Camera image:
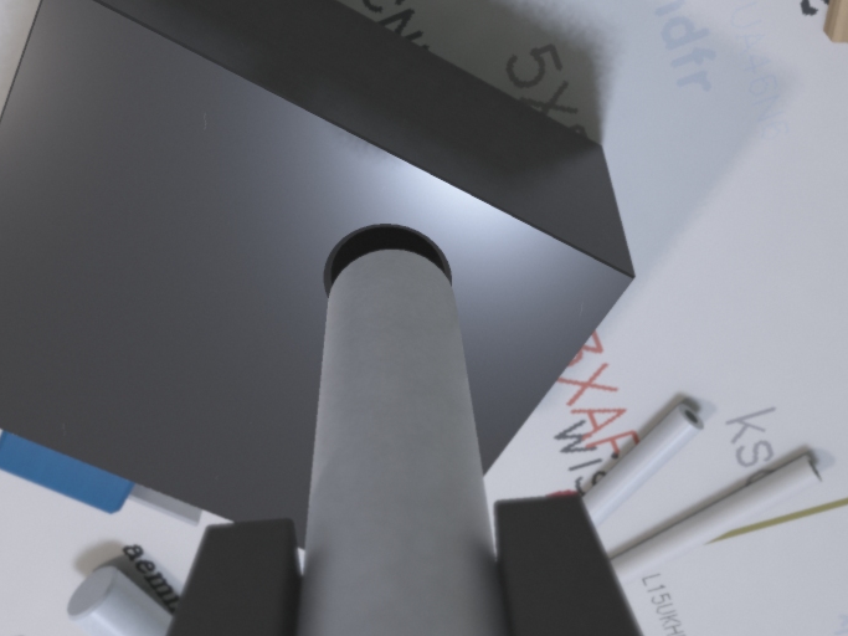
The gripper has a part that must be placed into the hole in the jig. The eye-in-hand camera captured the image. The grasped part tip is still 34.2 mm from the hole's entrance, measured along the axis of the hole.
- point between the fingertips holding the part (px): (399, 572)
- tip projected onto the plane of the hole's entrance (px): (401, 192)
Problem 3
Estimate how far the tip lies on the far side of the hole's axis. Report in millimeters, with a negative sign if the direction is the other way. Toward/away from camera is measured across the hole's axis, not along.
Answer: -16.3
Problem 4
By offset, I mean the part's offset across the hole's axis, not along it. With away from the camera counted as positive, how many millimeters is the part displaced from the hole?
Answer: -16.3 mm
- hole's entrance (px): (387, 281)
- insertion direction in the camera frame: [0.01, -0.59, 0.81]
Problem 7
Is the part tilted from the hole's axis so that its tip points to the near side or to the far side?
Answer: far side
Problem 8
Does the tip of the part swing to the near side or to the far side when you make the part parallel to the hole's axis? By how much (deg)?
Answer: 8° to the near side
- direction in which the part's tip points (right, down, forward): [-0.05, -0.47, 0.88]
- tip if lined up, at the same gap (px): (376, 404)
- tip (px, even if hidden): (391, 306)
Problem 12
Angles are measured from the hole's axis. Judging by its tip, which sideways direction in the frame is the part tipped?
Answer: Left
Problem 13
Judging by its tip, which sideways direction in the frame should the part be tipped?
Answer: Right
